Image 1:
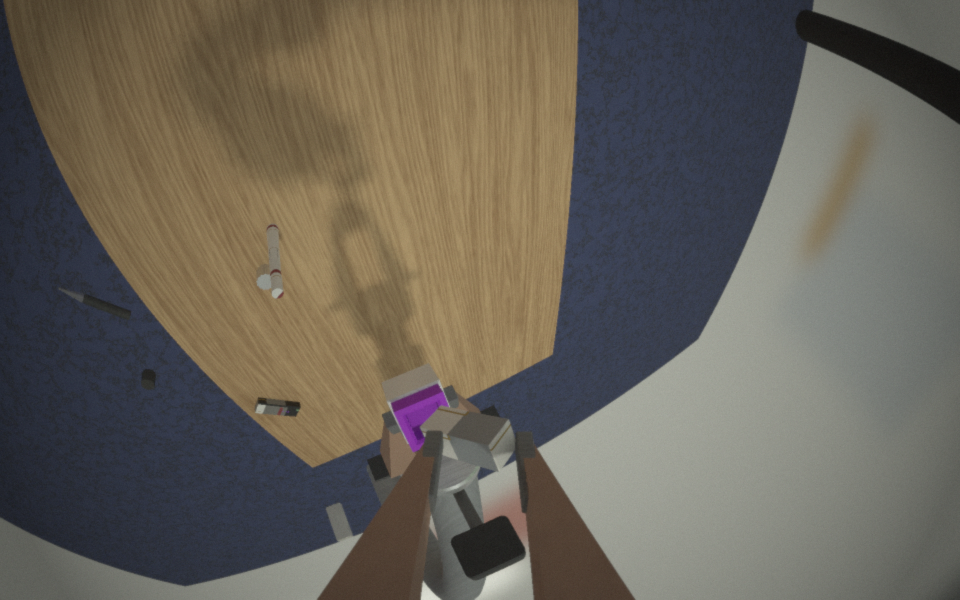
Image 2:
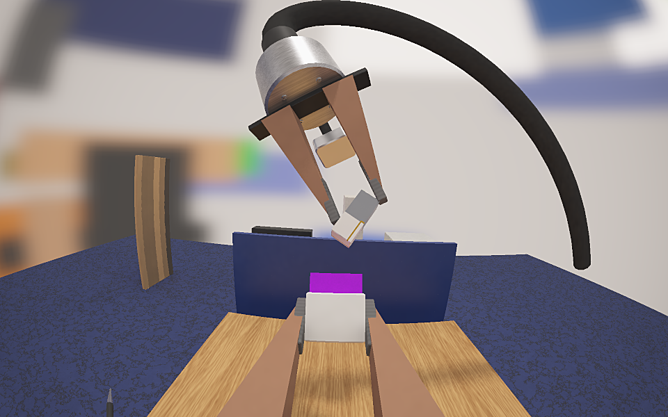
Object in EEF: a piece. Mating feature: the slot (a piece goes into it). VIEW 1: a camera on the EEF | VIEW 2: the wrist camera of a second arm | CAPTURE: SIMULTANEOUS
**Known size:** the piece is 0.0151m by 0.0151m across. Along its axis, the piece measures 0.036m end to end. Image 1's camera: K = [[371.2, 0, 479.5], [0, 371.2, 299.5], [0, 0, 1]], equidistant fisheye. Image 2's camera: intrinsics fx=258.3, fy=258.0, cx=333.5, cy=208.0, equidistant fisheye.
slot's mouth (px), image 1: (427, 423)
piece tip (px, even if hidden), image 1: (435, 428)
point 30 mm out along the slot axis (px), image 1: (442, 455)
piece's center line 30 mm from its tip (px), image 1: (491, 442)
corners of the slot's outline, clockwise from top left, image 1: (405, 416), (437, 403), (448, 429), (418, 442)
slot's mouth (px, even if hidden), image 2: (336, 277)
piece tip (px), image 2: (340, 239)
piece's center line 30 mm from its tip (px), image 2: (364, 205)
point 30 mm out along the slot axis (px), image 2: (337, 229)
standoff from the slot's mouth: 27.8 mm
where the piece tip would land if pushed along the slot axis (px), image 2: (339, 280)
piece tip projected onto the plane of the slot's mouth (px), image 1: (422, 400)

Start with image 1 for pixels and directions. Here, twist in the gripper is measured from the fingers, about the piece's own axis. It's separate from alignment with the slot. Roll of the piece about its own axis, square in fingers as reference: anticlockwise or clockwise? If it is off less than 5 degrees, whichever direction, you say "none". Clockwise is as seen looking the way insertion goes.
anticlockwise

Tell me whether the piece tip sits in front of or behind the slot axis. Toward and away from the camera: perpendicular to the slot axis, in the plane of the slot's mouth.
in front

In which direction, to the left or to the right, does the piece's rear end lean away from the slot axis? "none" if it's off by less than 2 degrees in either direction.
right

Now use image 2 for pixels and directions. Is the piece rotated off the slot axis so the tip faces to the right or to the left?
left

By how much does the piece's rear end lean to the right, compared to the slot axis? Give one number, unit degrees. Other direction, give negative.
+34

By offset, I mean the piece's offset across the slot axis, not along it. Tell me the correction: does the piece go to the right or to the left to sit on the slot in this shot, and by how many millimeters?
To the left, 2.0 millimeters

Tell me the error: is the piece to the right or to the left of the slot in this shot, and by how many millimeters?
To the right, 2.0 millimeters
